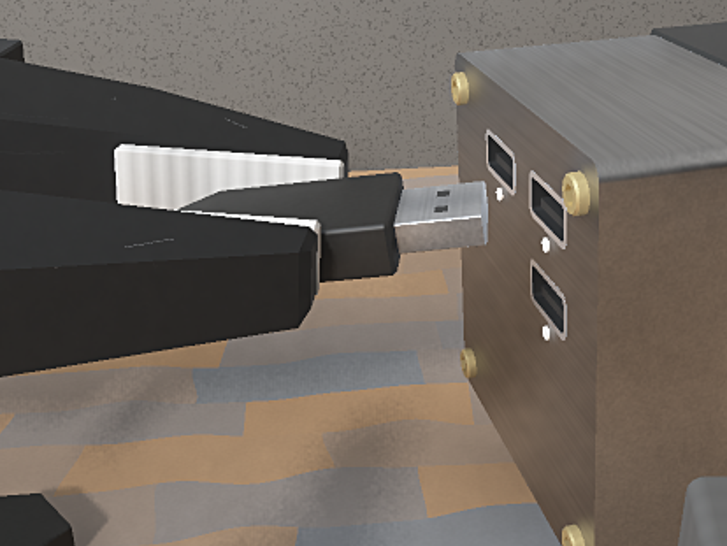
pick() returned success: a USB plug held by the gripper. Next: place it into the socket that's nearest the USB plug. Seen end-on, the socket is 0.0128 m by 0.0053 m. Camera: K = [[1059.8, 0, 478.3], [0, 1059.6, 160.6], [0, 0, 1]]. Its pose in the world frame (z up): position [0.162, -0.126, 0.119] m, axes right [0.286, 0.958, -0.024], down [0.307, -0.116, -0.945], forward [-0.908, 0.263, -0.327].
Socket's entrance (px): [547, 208]
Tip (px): [485, 212]
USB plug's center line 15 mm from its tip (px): [377, 223]
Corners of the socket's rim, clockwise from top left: [531, 175], [563, 206], [563, 243], [531, 210]
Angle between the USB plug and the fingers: 11 degrees
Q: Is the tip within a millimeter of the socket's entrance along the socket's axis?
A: No
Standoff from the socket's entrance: 8 mm
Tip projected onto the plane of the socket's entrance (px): [543, 204]
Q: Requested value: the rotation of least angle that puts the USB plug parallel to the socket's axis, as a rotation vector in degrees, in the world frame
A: [-6, 0, 18]
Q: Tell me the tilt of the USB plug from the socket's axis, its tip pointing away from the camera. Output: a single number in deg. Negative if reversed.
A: -19
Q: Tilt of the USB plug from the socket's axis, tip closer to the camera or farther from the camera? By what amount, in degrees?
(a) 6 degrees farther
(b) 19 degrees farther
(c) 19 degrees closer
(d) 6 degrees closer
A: c
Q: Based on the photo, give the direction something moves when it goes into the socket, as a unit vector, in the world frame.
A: [0.00, 1.00, 0.00]
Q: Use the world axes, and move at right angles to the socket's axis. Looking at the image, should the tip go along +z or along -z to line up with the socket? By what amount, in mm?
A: 0 mm
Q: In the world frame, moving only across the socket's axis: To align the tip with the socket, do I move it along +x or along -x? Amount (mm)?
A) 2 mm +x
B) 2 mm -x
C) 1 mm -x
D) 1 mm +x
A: A
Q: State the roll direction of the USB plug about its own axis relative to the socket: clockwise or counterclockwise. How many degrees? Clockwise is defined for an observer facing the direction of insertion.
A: 1 degree clockwise
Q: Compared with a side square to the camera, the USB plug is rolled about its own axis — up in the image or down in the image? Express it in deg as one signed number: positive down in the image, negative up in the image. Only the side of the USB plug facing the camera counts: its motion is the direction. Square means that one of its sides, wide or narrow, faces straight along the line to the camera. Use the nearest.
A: 24
